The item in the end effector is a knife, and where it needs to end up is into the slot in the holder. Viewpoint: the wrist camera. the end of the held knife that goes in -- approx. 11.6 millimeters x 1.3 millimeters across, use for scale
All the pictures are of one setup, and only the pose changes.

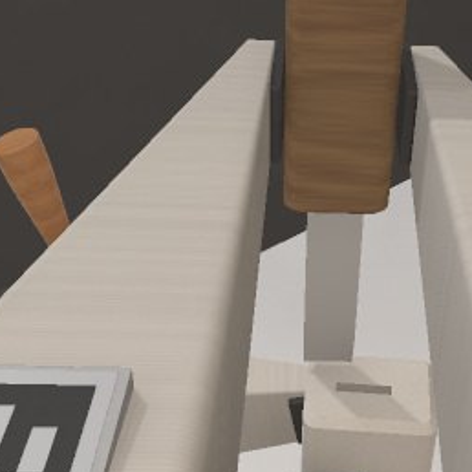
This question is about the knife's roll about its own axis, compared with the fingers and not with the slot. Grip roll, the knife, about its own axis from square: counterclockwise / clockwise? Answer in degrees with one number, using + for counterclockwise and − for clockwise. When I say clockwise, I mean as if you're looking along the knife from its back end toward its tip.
0
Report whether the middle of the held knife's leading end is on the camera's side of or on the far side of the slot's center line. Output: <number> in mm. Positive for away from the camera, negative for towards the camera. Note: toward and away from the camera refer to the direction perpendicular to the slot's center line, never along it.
6.4

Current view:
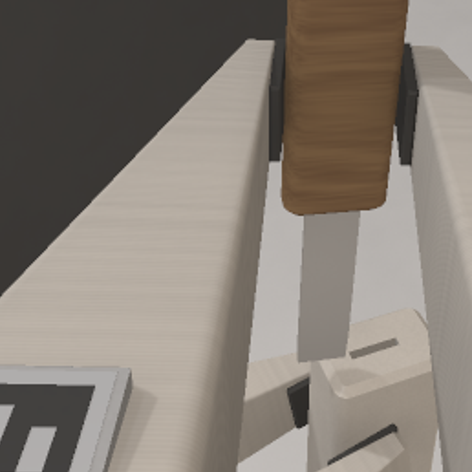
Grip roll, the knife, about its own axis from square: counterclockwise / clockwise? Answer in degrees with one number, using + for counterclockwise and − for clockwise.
11
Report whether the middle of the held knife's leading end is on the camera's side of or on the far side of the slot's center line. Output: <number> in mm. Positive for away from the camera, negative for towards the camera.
-6.9

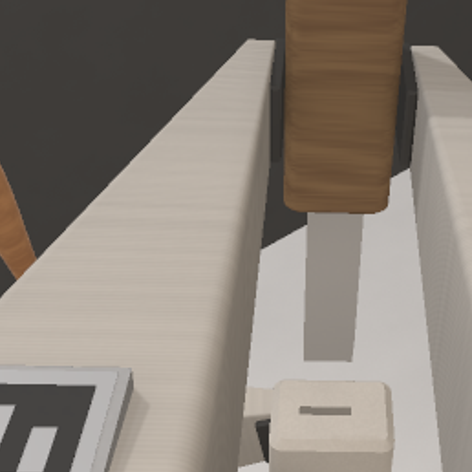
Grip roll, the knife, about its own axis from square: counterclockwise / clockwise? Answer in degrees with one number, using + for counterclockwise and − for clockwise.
0
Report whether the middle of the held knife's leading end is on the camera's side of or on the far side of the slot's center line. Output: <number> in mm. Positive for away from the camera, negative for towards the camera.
0.0

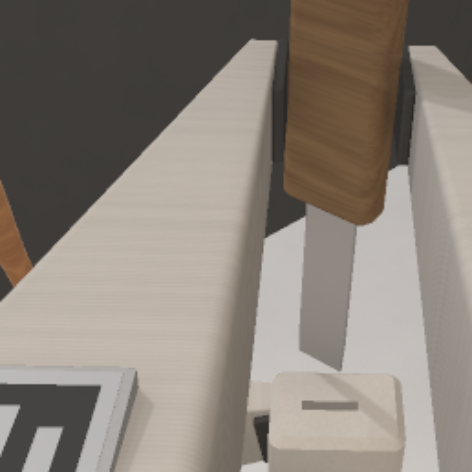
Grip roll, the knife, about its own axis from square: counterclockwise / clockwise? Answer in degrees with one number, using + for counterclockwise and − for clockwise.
-32
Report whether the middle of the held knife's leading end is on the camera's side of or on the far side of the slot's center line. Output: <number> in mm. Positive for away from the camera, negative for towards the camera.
10.3

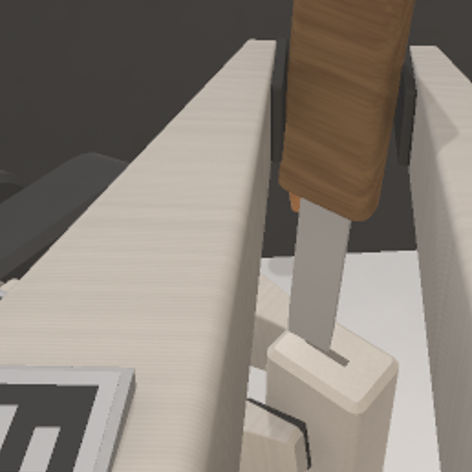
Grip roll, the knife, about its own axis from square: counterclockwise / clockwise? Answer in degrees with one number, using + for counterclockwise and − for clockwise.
-29
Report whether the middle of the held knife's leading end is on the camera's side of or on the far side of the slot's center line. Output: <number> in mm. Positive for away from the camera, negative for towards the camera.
-6.5
